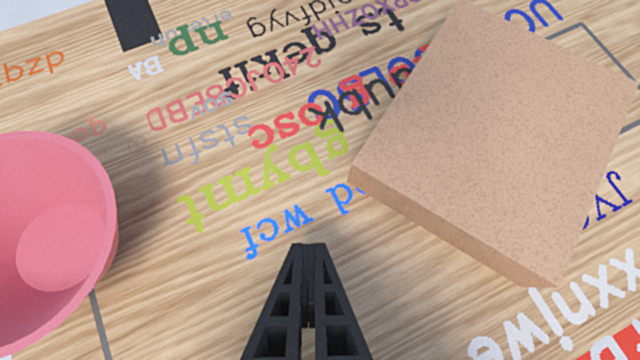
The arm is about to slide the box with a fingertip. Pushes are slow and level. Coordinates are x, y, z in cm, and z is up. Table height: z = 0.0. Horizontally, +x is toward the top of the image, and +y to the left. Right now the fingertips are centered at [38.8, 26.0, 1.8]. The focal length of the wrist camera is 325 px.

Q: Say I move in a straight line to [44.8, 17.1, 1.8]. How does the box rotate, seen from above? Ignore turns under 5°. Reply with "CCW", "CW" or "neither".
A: neither
